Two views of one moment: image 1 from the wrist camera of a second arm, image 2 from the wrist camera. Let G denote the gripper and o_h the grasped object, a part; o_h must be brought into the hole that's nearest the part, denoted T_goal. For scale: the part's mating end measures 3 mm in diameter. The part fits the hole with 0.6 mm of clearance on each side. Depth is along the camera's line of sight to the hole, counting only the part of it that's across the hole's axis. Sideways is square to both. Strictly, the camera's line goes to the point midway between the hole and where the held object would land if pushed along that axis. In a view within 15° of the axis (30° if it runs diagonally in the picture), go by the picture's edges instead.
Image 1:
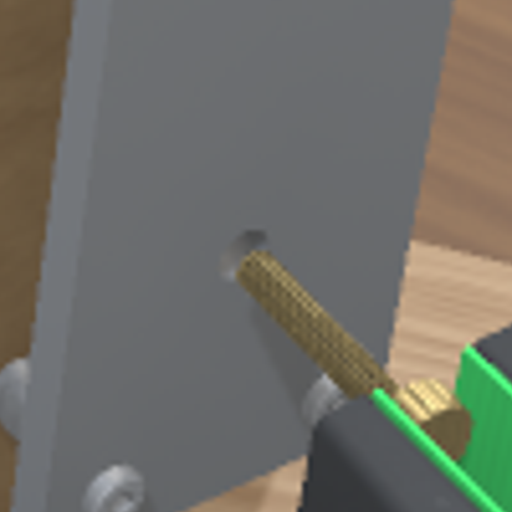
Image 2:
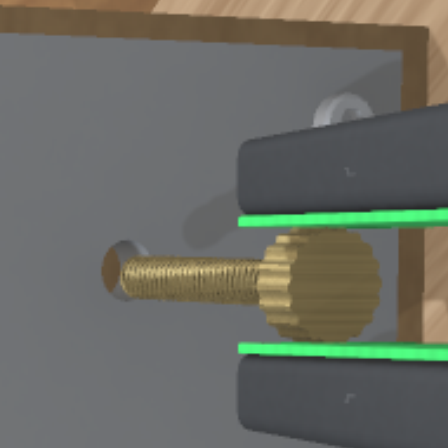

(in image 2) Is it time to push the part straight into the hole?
Yes. It's lined up and straight, so push it straight in.
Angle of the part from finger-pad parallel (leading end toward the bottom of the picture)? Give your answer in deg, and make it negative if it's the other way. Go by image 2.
-2
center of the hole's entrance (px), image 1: (243, 254)
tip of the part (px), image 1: (252, 266)
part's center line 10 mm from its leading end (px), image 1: (340, 357)
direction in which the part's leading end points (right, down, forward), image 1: [-0.60, -0.46, 0.66]
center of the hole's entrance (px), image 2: (127, 270)
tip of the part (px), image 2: (136, 277)
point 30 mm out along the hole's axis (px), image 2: (439, 281)
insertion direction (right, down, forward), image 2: [-0.40, -0.03, 0.91]
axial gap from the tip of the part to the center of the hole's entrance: 1.5 mm
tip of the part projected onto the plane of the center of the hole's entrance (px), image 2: (123, 276)
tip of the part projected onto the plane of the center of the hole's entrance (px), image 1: (239, 252)
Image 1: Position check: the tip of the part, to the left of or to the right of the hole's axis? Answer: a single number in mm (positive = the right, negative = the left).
-0.1
